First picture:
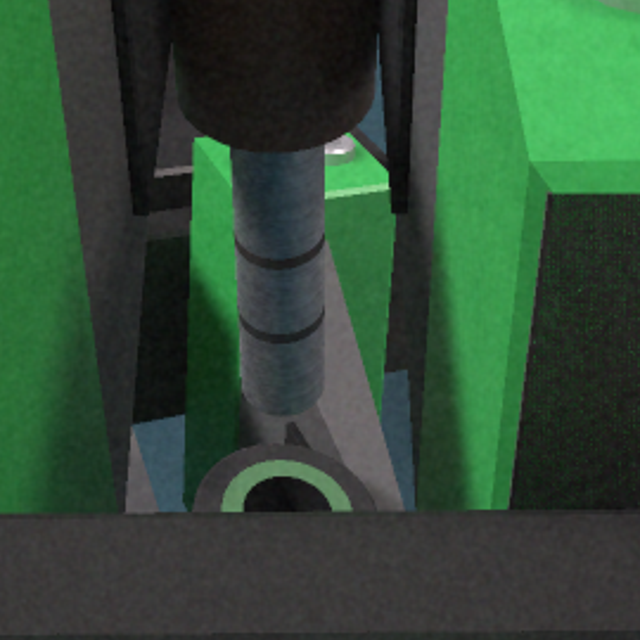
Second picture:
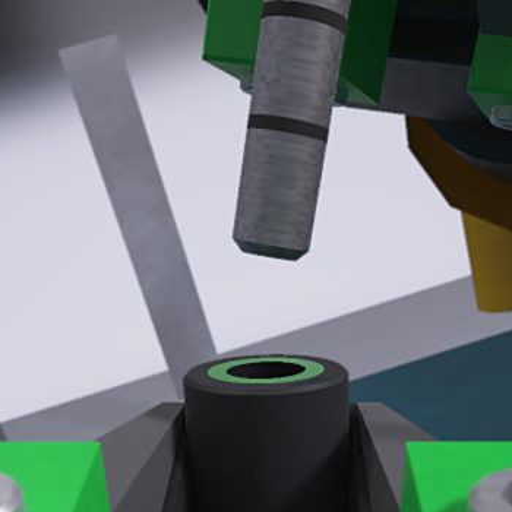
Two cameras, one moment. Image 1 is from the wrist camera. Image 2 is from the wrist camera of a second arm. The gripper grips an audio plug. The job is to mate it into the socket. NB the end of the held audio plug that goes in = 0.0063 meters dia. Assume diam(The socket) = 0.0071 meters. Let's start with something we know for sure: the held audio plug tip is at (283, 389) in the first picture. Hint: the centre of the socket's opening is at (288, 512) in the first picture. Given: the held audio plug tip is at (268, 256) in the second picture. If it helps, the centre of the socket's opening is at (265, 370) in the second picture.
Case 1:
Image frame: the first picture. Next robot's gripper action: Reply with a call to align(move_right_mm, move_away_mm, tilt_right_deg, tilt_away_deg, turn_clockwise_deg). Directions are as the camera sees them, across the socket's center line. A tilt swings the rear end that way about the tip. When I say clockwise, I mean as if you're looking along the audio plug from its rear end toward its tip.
align(2.1, -2.4, 8, 9, 0)
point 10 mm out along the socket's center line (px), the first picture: (306, 417)
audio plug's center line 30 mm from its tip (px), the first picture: (276, 85)
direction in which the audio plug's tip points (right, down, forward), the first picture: [0.01, 0.83, 0.56]
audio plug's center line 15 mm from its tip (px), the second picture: (299, 51)
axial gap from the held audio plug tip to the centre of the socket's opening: 10 mm
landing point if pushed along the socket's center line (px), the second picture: (273, 378)
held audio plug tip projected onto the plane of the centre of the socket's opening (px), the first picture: (265, 483)
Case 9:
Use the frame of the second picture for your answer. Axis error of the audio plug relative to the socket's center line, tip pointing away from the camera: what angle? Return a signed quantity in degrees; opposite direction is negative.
-4
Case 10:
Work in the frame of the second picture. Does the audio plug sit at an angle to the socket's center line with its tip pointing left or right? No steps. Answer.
left
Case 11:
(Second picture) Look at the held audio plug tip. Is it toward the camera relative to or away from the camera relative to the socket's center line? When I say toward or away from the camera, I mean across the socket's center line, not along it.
toward
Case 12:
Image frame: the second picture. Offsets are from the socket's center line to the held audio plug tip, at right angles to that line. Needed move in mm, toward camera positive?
-3 mm
